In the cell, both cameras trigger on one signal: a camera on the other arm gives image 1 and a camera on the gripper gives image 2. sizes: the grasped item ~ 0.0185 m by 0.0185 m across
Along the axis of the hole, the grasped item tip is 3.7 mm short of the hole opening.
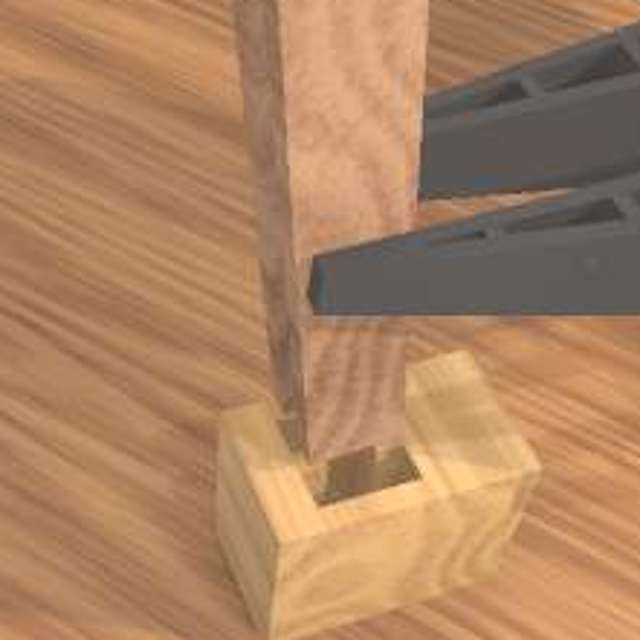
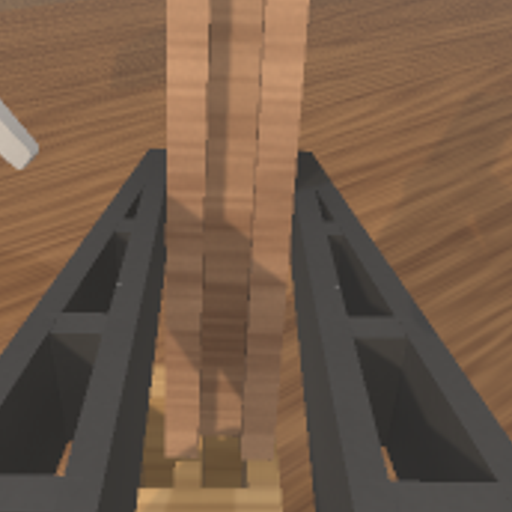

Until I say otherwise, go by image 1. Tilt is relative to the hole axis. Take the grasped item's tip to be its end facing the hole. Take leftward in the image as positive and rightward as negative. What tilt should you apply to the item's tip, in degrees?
7°
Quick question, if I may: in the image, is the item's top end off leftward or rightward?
It is off 7° leftward.
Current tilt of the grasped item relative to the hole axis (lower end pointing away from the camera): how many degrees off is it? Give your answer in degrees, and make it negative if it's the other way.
+3
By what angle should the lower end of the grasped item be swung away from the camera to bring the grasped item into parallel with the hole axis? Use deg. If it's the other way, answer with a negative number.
-3
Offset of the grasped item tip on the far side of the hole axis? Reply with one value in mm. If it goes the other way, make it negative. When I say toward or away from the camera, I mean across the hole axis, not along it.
+4.6
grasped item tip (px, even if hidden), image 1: x=337, y=415
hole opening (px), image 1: x=348, y=449
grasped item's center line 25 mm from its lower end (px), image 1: x=334, y=321
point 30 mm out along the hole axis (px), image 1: x=371, y=336
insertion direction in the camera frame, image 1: [-0.06, 0.55, 0.83]
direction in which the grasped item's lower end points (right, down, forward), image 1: [0.07, 0.53, 0.85]
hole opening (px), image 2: x=189, y=439
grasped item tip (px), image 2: x=219, y=424
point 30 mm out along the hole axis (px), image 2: x=187, y=311
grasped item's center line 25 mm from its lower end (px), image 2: x=224, y=305
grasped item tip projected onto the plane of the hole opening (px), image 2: x=219, y=438
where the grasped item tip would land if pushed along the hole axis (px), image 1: x=335, y=428
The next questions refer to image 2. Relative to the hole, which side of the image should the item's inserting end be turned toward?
Right
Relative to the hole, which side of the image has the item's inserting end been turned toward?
Left
